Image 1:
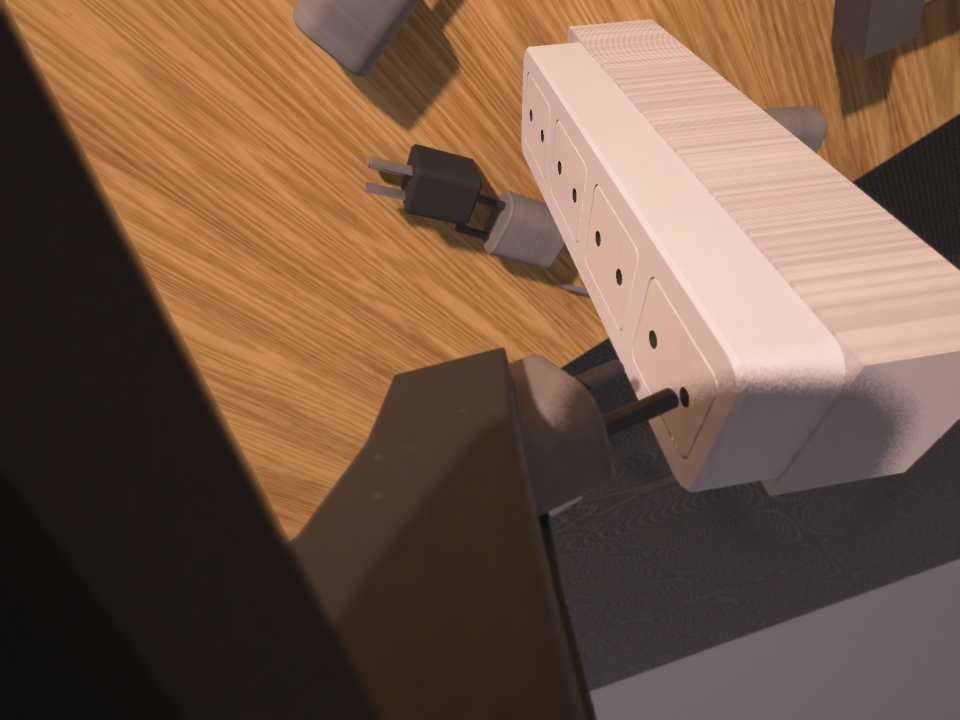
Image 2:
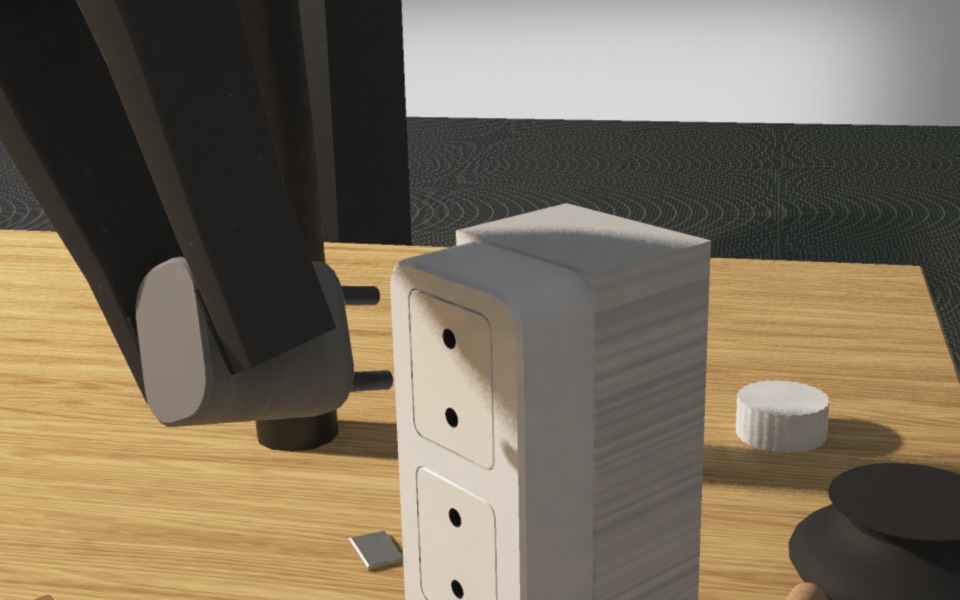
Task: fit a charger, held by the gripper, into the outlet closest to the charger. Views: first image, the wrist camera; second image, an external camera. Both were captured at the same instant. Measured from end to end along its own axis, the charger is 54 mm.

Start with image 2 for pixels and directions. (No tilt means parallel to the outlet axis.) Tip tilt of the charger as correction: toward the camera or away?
As correction, the tip should be tilted 10° toward the camera.
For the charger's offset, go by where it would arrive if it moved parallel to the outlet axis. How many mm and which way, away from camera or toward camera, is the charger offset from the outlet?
3.9 mm away from the camera.
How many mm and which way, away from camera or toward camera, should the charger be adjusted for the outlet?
3.9 mm toward the camera.
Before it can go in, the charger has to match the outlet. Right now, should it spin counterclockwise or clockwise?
clockwise
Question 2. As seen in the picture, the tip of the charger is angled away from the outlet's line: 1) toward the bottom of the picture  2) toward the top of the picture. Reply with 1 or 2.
1
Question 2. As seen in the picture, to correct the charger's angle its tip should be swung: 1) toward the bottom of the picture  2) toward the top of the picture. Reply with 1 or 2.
2
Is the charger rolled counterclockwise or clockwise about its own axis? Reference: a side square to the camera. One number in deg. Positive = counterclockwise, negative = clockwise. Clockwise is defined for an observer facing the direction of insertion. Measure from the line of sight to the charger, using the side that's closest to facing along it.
+11
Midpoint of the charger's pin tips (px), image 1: (645, 380)
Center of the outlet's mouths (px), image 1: (667, 367)
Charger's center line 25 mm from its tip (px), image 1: (542, 426)
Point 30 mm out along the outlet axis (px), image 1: (547, 385)
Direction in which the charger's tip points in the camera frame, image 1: [0.91, -0.36, 0.21]
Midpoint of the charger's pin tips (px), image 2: (382, 337)
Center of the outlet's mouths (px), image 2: (450, 378)
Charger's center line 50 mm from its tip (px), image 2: (187, 342)
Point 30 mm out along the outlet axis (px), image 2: (338, 415)
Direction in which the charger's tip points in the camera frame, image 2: [0.71, 0.00, 0.71]
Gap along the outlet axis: 11.6 mm
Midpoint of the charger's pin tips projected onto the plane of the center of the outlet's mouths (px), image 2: (423, 325)
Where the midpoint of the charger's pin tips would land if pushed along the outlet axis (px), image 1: (696, 373)
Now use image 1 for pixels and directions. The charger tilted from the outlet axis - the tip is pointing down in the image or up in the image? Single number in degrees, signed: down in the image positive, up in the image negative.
-14
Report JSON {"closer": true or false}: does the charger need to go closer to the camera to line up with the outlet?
{"closer": false}
